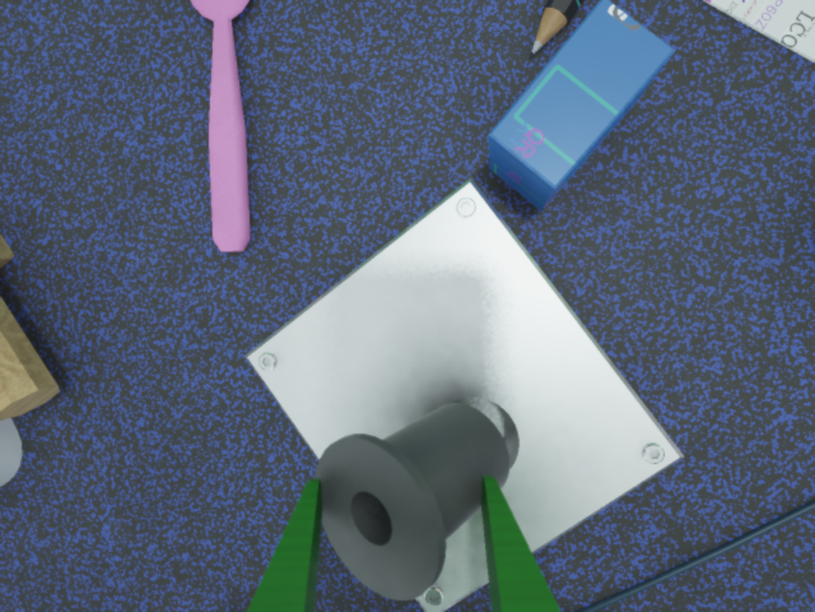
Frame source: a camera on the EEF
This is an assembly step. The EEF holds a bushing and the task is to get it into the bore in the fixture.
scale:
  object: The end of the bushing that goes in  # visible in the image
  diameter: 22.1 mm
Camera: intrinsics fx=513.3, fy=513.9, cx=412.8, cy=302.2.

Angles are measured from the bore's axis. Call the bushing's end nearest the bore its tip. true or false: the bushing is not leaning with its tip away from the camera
true
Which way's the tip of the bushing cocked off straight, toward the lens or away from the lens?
Toward
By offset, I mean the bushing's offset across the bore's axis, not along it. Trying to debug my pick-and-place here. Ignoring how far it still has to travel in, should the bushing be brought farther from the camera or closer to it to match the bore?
Farther
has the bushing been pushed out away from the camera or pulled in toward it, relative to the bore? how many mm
pulled in toward the camera, 2.7 mm
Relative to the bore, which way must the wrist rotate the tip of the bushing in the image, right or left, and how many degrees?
Left, 27.8 degrees
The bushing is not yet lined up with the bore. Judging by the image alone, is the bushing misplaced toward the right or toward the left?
Toward the left
